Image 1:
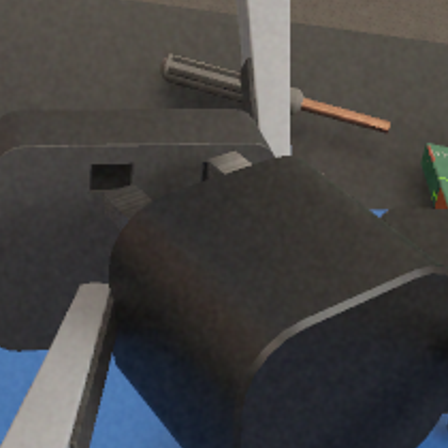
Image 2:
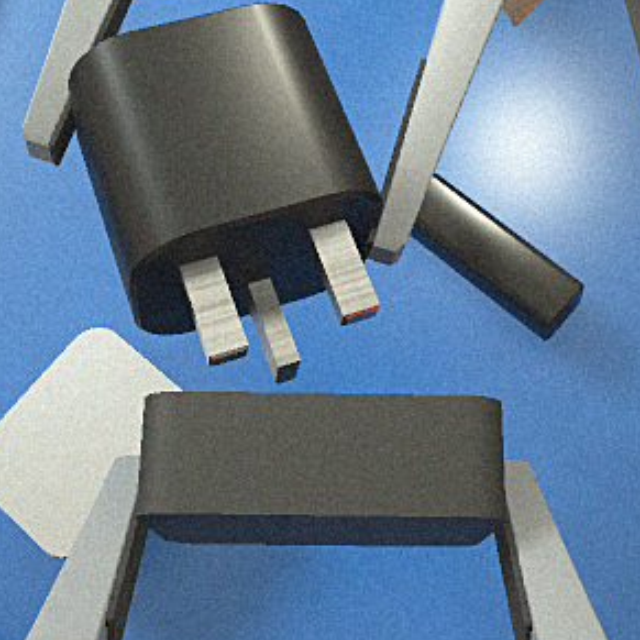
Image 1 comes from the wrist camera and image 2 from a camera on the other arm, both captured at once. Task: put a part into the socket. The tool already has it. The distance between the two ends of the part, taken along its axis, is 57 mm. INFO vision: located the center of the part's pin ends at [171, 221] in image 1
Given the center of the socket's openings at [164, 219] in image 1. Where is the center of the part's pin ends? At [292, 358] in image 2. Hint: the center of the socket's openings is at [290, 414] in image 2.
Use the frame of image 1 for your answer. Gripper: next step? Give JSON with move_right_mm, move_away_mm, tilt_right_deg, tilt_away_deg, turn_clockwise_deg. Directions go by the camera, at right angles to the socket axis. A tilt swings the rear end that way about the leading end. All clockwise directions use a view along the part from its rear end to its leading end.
{"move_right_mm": -1.2, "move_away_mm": 3.9, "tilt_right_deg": -18, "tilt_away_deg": -11, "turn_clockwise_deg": 7}
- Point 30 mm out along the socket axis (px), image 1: [190, 299]
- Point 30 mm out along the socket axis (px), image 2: [294, 244]
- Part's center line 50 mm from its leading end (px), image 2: [200, 112]
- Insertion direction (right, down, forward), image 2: [-0.01, 0.93, -0.36]
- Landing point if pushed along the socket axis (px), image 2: [290, 409]
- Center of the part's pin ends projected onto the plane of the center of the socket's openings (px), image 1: [164, 201]
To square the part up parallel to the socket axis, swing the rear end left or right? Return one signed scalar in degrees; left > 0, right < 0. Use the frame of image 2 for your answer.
-20.8
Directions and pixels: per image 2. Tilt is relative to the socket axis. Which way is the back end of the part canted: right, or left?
It's canted left.
